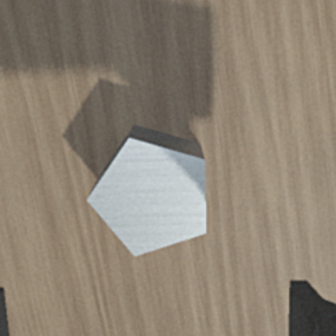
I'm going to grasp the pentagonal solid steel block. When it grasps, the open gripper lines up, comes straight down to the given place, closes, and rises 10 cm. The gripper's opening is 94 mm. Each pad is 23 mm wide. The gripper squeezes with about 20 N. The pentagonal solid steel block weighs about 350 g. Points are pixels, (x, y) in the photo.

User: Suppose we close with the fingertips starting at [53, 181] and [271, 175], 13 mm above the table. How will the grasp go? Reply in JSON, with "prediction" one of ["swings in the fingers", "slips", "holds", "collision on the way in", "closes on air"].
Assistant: {"prediction": "holds"}
